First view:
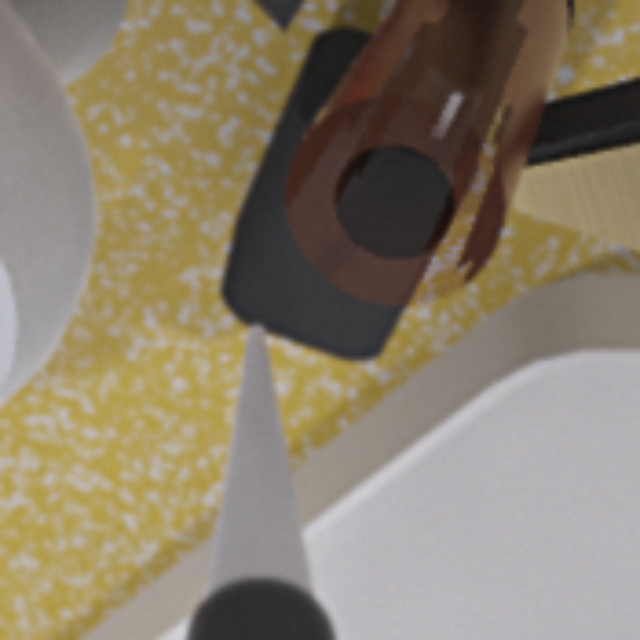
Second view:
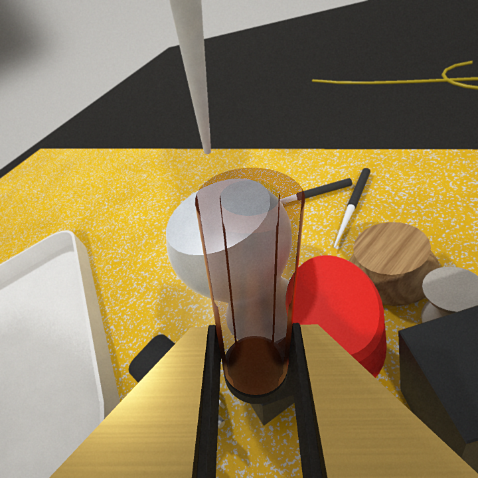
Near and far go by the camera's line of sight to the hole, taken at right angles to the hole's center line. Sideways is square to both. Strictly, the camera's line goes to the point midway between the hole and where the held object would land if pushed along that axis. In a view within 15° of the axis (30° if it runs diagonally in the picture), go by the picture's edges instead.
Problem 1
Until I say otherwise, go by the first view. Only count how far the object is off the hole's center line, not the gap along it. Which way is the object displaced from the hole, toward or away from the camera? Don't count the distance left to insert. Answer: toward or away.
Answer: away
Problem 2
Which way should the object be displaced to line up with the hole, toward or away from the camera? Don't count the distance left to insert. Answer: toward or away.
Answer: toward
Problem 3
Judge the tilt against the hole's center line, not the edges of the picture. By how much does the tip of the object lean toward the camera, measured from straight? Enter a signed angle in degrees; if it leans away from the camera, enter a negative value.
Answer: -11°
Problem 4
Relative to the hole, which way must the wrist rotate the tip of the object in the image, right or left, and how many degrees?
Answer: Right, 10 degrees
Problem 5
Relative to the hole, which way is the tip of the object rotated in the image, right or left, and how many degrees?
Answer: Left, 10 degrees
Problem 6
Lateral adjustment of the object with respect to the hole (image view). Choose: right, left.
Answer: Right
